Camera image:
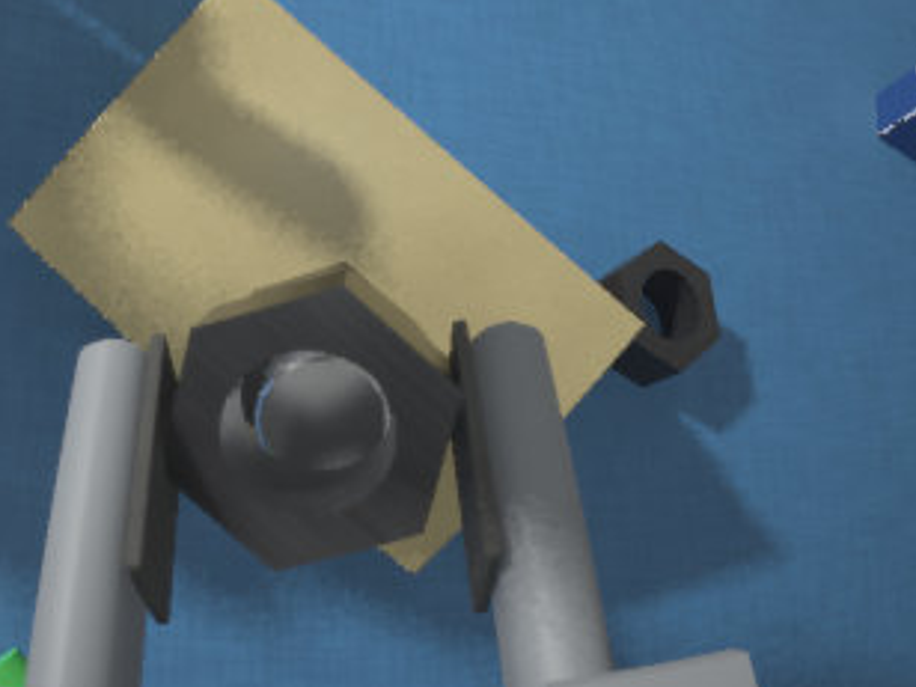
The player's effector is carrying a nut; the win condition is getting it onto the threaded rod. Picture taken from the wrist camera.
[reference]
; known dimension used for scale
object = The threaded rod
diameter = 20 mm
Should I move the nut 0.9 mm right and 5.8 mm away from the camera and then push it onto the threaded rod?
No. Swing the nut's back end 3 degrees right, pivoting on its leading end. Then make that move, and push it straight on.
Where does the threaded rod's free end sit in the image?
(322, 421)
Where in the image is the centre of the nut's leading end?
(317, 399)
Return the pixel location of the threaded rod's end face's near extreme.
(325, 361)
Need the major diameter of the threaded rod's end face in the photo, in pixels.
127 px
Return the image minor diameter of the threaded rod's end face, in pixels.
117 px
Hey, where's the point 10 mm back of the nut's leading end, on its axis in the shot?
(312, 419)
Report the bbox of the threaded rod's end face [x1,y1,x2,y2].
[259, 361, 385, 479]
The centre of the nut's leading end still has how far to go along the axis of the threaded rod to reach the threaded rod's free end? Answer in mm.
9.2 mm
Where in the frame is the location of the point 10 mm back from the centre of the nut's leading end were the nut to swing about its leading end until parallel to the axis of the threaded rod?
(316, 419)
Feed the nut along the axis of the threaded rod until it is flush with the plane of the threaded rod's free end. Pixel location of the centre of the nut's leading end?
(318, 382)
